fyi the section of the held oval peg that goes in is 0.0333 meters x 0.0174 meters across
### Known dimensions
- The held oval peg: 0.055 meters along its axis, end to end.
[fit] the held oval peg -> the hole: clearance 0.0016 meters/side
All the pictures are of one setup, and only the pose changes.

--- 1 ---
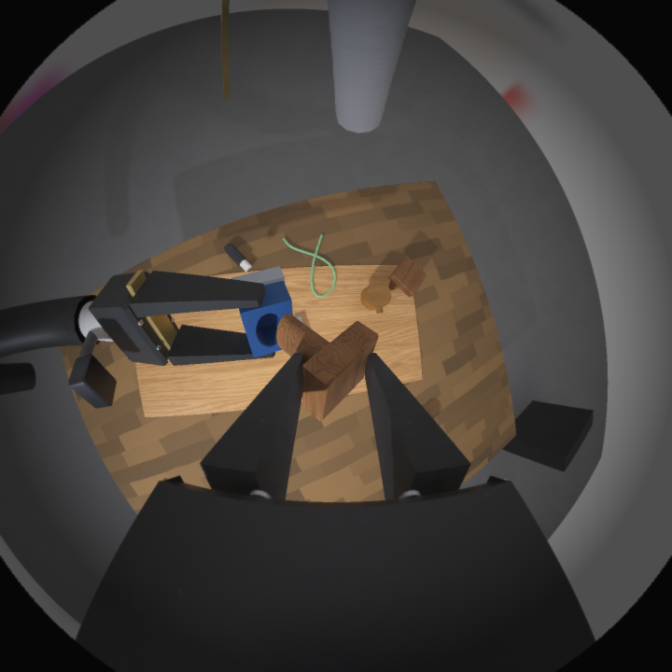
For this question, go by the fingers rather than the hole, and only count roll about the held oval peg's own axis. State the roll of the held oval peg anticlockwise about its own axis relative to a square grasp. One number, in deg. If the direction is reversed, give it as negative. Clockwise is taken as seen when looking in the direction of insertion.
-9.8

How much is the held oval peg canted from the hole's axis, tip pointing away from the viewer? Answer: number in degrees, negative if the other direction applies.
-3.3

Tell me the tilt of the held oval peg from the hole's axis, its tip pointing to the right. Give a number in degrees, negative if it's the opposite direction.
-26.1

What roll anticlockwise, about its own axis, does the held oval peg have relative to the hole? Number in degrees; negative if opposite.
-3.7

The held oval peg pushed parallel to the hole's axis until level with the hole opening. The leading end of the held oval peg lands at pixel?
(281, 318)

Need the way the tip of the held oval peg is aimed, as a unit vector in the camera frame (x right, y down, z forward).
[-0.76, -0.54, 0.36]

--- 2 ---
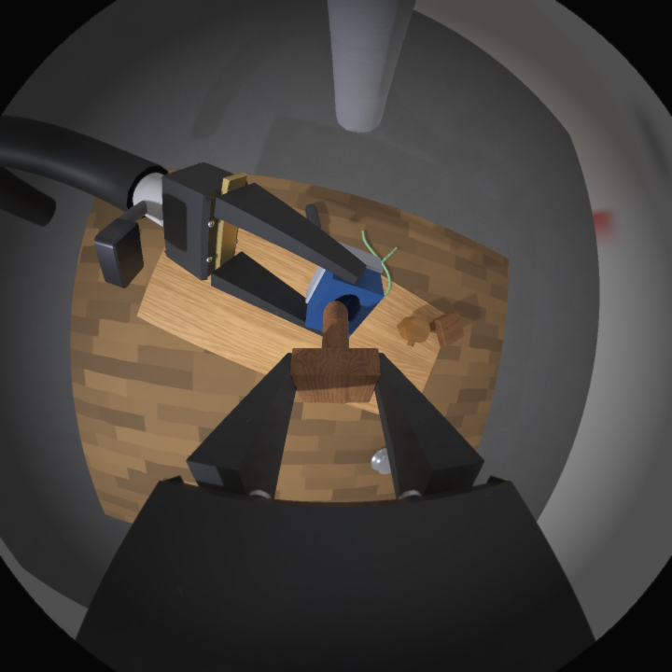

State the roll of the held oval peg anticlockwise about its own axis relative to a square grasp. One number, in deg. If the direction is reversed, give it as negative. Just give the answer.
0.0

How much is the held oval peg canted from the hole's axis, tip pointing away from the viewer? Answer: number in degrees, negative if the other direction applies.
-2.1

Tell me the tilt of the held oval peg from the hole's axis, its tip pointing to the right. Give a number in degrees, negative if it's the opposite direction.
0.2

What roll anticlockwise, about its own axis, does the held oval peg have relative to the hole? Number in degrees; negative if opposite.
23.6

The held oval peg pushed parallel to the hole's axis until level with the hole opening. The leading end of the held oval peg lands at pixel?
(335, 315)

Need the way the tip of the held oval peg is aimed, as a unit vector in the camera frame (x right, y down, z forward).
[0.00, -0.85, 0.53]

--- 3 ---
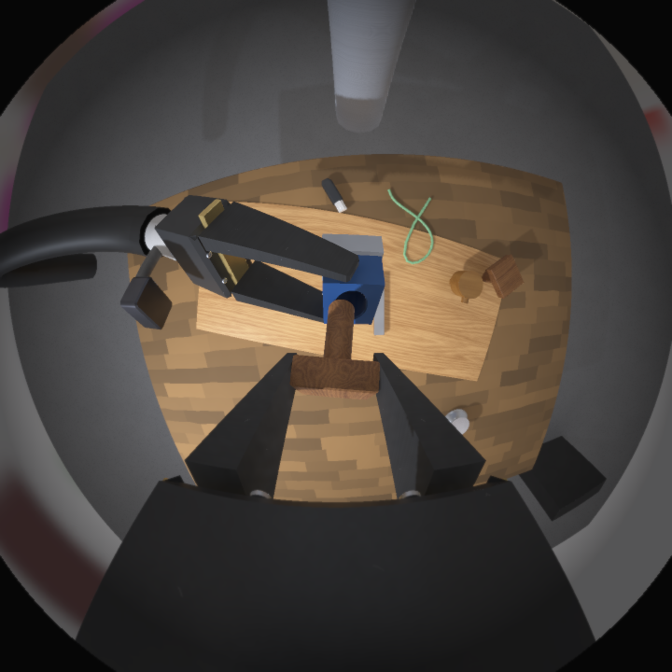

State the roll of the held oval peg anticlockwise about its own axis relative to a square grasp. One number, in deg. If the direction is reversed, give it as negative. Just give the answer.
0.3

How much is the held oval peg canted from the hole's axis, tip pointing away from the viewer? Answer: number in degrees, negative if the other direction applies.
-4.6

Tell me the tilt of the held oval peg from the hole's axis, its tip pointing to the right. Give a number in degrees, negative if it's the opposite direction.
4.9

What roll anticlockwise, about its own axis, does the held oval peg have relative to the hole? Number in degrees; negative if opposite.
1.5

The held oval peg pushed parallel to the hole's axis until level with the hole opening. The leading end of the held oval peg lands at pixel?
(341, 308)

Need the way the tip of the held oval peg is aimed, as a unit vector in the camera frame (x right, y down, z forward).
[0.09, -0.94, 0.32]

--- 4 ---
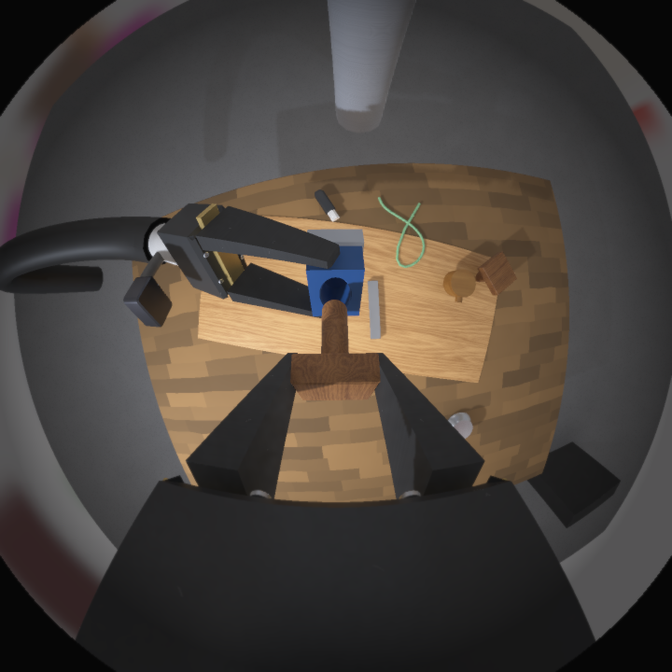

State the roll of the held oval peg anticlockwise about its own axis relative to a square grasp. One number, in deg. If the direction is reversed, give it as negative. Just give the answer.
-0.1

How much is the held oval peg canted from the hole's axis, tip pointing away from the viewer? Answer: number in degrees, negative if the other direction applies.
-3.1

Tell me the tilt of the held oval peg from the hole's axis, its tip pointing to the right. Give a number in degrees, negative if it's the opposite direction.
-0.1

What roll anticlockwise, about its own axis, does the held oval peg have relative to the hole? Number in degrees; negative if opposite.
-0.6

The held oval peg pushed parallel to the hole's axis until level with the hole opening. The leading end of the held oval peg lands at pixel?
(334, 299)

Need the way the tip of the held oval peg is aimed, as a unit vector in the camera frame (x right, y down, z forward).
[-0.01, -0.91, 0.42]

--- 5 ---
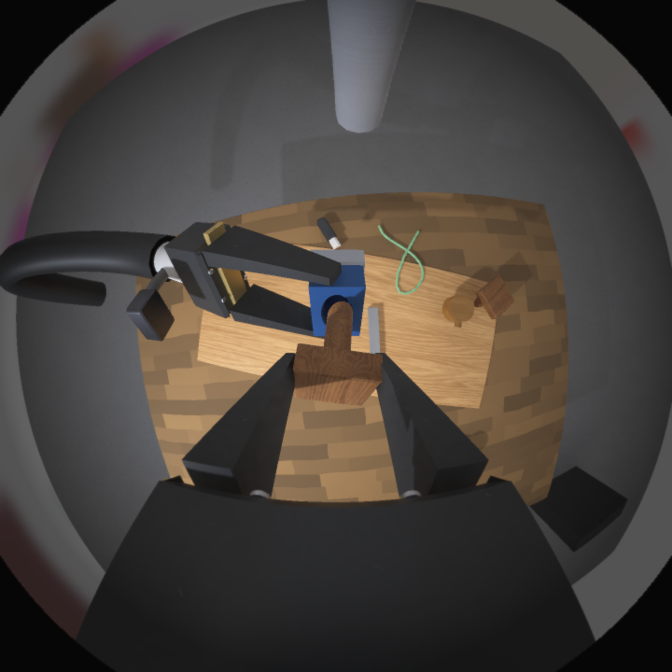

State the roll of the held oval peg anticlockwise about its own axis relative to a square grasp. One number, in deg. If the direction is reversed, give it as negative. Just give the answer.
-7.5

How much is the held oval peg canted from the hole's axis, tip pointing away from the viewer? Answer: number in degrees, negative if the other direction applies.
-4.1

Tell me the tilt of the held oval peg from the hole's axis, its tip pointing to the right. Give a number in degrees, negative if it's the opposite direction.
5.0

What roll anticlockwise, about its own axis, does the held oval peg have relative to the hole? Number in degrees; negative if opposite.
-7.7

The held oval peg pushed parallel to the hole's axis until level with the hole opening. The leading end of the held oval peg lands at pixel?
(339, 313)

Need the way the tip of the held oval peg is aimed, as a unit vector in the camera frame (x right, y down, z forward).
[0.09, -0.85, 0.52]
